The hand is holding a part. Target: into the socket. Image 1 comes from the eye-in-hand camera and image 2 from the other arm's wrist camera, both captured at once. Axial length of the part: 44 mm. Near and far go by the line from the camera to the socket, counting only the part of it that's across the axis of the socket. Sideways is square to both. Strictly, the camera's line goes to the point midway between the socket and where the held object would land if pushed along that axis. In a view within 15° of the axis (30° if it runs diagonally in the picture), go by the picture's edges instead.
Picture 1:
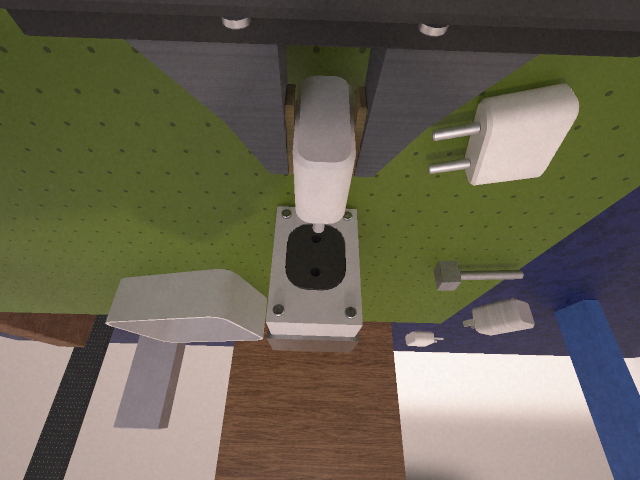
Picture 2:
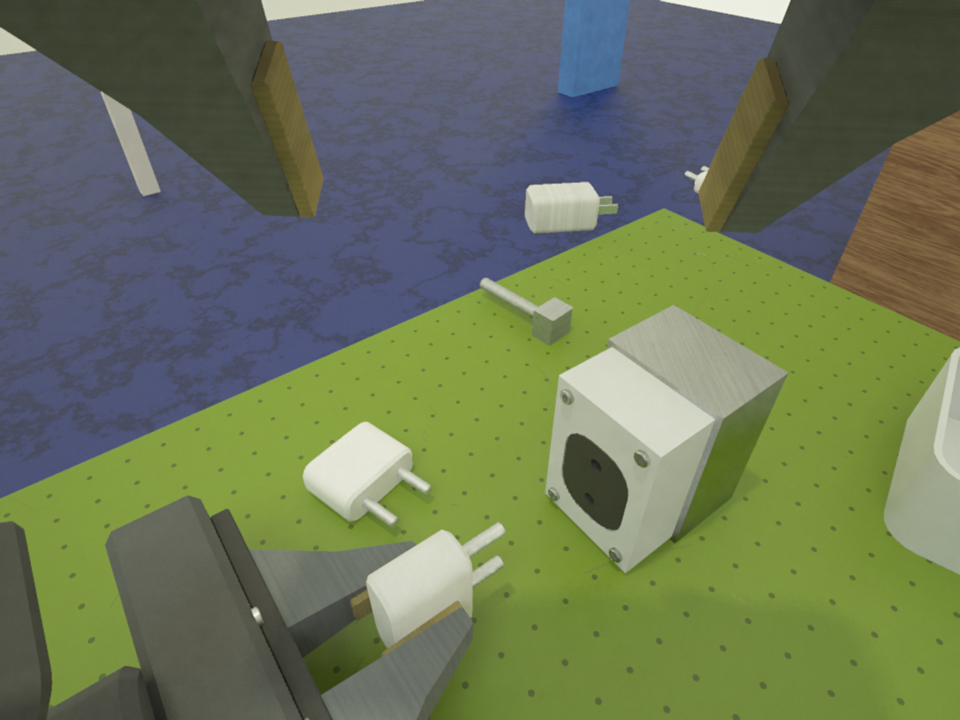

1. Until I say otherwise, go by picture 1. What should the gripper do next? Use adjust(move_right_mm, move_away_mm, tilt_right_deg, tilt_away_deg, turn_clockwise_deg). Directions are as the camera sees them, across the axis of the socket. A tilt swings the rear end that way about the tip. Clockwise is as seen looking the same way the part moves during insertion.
adjust(0.2, 0.0, 0, 0, 0)
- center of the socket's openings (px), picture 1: (315, 254)
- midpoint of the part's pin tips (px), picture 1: (318, 208)
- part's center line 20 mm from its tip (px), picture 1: (321, 173)
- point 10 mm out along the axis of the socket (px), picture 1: (316, 245)
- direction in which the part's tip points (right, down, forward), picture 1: [-0.01, 0.48, 0.88]
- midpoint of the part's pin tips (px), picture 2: (501, 544)
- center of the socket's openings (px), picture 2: (592, 482)
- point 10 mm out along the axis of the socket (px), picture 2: (572, 496)
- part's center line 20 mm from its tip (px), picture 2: (450, 579)
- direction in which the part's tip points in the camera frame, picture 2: [0.80, -0.39, 0.47]
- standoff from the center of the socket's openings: 41.3 mm
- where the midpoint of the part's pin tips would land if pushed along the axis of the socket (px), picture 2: (593, 483)
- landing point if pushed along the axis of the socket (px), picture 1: (315, 255)
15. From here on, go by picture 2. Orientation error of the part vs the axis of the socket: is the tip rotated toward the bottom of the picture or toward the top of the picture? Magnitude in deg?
up, 0.2°
